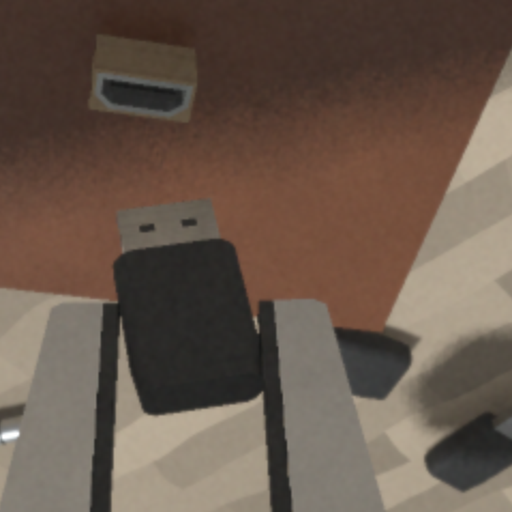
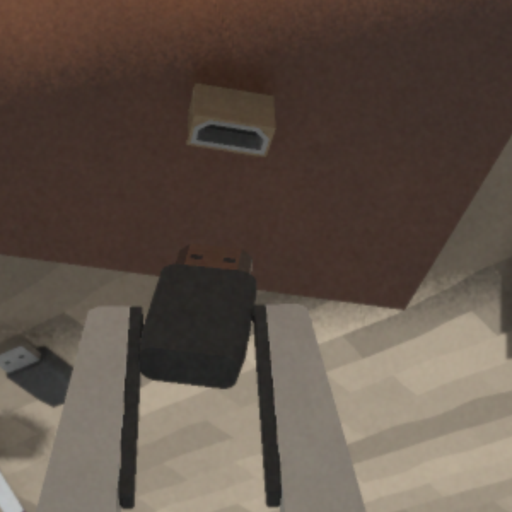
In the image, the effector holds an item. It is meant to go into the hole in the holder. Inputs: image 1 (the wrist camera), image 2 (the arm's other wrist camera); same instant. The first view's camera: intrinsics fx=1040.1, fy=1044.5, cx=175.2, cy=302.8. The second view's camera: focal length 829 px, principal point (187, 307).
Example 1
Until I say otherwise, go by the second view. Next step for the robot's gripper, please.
Tilt the item's back end 8 degrees right and 11 degrees farther from the camera, pivoting on its tip. Twist it 11 degrees clockwise, as seen from its back end. Shift the item 3.2 mm right and 1.5 mm closer to the camera. Then guide it straight in.
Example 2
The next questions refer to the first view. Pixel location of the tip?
(163, 213)
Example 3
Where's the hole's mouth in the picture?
(142, 96)
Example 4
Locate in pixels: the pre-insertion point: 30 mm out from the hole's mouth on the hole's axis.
(142, 207)
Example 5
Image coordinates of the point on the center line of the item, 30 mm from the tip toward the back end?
(200, 385)
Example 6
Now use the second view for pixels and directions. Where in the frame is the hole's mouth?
(230, 136)
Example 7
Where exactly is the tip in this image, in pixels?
(215, 254)
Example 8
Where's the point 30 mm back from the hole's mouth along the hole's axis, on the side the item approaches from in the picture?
(232, 236)
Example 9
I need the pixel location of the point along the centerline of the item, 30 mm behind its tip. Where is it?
(189, 362)
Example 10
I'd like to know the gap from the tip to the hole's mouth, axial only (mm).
33.4 mm
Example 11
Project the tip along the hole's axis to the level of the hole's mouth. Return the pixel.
(216, 142)
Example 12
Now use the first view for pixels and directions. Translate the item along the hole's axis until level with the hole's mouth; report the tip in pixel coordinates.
(160, 88)
